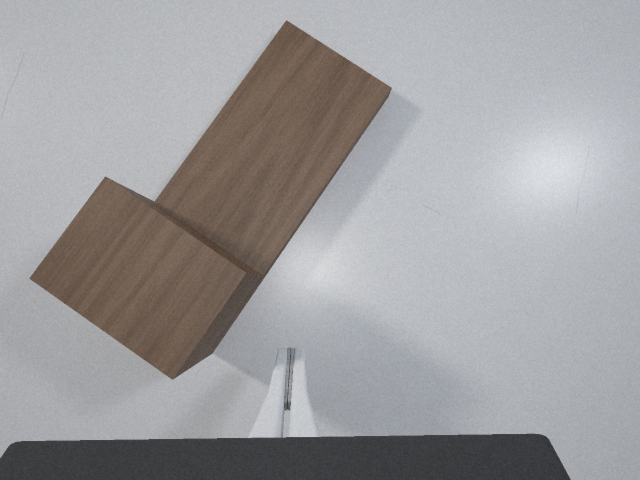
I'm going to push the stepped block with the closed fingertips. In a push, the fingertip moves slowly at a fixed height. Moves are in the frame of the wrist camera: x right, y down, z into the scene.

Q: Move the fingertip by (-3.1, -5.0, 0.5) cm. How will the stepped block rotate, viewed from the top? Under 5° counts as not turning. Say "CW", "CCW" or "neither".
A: CCW

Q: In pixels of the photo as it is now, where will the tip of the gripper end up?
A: (212, 219)

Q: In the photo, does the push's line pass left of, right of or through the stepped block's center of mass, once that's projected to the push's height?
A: Right of it
